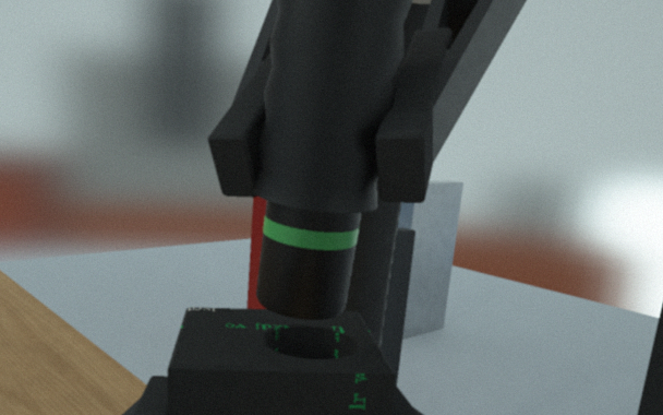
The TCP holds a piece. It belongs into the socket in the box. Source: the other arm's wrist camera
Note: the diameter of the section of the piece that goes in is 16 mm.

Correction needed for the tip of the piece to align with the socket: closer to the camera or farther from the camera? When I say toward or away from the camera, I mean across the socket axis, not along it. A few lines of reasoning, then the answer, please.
Tip at (300, 302), socket at (311, 340)
Gap along the axis ≈ 9.9 mm
Pushed straight in, it lands at (297, 355)
Its miss has a component of 15.5 px closer to the camera
Scale that way ≈ 1.95 px/mm
Offset = 15.5 / 1.95 = 7.9 mm
So: farther
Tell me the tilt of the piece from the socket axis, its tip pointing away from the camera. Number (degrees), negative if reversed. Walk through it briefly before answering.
If it were straight, the piece would be seen about 73° from end-on
It's seen about 69° from end-on
Its tail end leans 73 - 69 = 4° closer to the camera, so its tip points farther from the camera
So: 4
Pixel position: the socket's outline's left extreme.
(264, 337)
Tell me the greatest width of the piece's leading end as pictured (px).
85 px
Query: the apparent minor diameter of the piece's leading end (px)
31 px
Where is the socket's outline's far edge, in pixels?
(311, 325)
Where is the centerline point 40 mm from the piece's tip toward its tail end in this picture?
(333, 66)
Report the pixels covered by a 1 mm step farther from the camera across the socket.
1.8
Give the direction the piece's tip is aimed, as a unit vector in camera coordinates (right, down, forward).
[-0.10, 0.95, 0.31]
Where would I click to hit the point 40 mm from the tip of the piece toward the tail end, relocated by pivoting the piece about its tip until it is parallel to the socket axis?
(311, 66)
